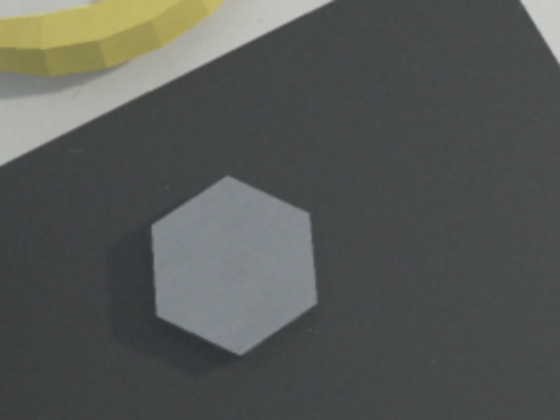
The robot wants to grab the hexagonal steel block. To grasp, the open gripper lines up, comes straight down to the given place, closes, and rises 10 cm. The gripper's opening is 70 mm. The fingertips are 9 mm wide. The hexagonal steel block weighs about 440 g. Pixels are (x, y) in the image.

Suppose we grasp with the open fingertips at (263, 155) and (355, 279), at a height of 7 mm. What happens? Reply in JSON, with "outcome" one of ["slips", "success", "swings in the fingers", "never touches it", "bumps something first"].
{"outcome": "slips"}
